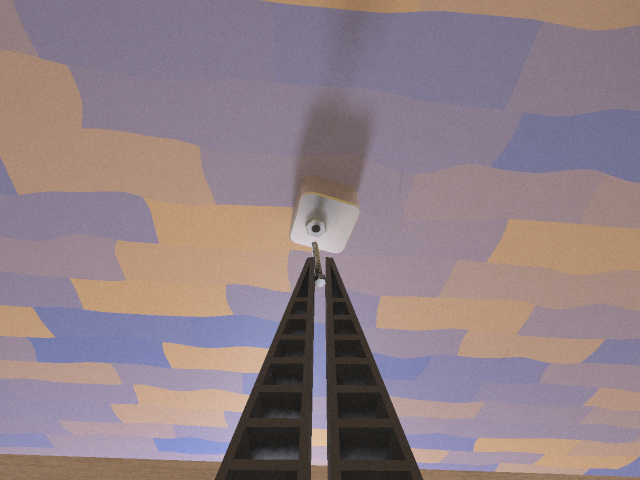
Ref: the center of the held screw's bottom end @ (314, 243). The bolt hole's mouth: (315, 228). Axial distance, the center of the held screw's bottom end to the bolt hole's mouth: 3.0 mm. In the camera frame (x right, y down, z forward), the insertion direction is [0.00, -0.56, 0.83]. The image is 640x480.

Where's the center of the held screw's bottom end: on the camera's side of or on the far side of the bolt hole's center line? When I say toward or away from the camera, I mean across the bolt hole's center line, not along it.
far side
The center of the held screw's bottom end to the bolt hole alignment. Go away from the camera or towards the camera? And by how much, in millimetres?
6.4 mm towards
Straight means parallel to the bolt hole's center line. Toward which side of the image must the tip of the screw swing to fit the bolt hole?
Right
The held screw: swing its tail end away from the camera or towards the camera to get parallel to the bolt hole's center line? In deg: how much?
0°
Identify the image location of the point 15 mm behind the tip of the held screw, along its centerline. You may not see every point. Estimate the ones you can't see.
(317, 264)
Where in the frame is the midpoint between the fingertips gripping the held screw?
(320, 272)
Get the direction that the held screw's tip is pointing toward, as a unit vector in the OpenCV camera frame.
[-0.10, -0.57, 0.82]
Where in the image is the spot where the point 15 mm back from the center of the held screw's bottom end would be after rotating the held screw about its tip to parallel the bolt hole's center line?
(313, 264)
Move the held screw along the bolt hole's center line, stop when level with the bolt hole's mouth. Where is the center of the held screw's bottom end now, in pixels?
(314, 240)
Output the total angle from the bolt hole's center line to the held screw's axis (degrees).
6
